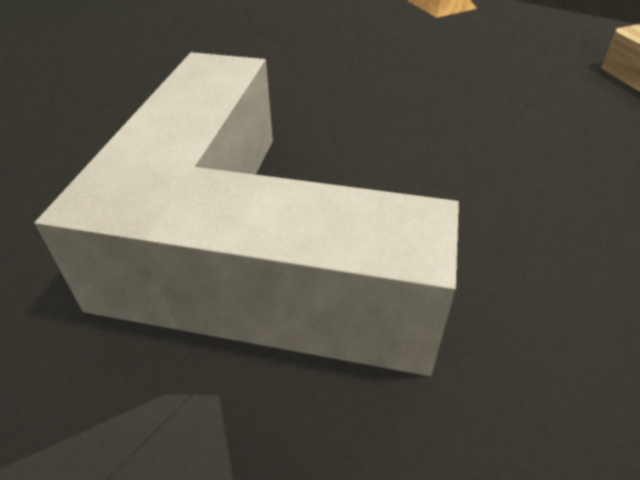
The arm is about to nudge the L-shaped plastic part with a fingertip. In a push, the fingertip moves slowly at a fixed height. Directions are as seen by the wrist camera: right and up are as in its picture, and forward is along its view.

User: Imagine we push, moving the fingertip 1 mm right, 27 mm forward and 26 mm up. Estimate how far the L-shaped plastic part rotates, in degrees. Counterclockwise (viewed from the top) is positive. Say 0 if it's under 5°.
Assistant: 0

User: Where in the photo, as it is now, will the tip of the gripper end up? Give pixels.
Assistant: (224, 269)

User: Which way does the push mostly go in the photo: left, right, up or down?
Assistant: up

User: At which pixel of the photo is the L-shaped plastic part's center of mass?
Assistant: (231, 207)
